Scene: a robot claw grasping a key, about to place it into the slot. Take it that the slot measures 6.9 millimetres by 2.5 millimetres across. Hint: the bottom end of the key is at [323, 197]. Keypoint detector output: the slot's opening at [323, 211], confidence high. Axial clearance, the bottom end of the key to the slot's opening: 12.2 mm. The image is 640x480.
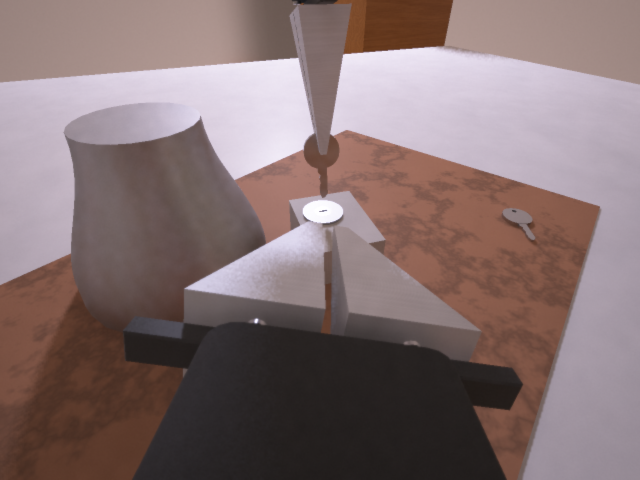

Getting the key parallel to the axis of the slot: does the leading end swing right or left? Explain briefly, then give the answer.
Leading end at [323, 197]
30 mm back along its center line: [321, 156]
If it were straight, that would be at [323, 159]
The difference has a component of 2.2 px left
At about 1.47 px/mm, that's 2.2 / 1.47 = 1.5 mm
Its top leans asin(1.5 / 30) = 3° that way, so its leading end points right
So: Left
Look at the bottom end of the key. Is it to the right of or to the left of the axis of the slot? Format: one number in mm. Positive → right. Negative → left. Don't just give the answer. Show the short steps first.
Leading end at [323, 197], slot at [323, 211]
Gap along the axis ≈ 12.2 mm
Pushed straight in, it lands at [323, 211]
Its miss has a component of 0.1 px right
Scale that way ≈ 1.33 px/mm
Offset = 0.1 / 1.33 = 0.1 mm
So: 0.1
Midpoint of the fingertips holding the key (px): [321, 151]
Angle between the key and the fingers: 0 degrees
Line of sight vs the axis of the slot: 56 degrees
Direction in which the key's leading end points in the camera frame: [0.03, 0.88, 0.48]
